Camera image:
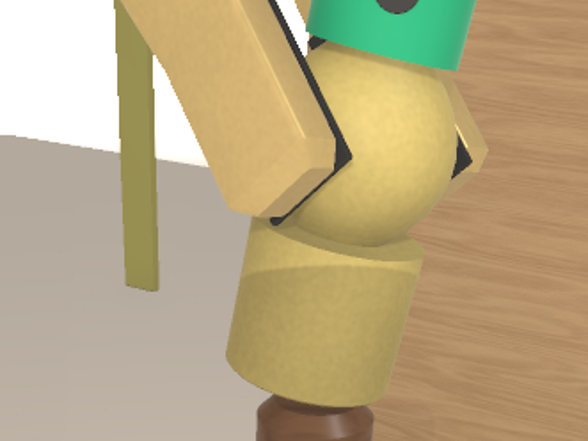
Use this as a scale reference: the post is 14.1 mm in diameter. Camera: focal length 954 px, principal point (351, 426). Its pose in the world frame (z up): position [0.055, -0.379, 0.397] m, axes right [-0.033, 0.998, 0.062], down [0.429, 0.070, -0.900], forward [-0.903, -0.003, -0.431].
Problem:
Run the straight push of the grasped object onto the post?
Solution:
No. Swing the grasped object's back end 10° to the left, pivoting on its leading end. Move the grasped object 0.12 cm to the right and 0.20 cm toward the viewer. Then push it straight on.
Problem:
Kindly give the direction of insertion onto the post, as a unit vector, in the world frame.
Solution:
[0.02, 0.00, -1.00]
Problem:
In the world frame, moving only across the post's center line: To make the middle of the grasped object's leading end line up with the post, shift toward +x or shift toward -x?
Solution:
+x
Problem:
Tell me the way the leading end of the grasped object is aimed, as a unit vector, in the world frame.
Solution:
[0.01, -0.17, -0.99]
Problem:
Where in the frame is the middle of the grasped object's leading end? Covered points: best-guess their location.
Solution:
(307, 370)
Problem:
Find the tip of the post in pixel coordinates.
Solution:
(316, 398)
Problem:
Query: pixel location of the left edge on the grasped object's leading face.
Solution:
(225, 353)
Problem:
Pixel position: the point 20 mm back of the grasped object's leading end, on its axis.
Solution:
(345, 207)
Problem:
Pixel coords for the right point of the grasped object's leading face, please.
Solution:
(387, 387)
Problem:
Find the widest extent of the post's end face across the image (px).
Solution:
84
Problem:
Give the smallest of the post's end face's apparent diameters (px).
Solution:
33
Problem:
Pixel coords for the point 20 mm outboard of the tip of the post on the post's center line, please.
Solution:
(324, 231)
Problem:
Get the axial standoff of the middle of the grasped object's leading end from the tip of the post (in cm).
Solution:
0.27
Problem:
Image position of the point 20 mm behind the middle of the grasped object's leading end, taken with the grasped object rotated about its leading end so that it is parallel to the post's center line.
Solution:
(314, 202)
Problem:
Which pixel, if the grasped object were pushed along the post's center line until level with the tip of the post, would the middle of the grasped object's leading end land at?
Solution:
(306, 391)
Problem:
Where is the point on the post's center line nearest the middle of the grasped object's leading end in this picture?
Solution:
(317, 377)
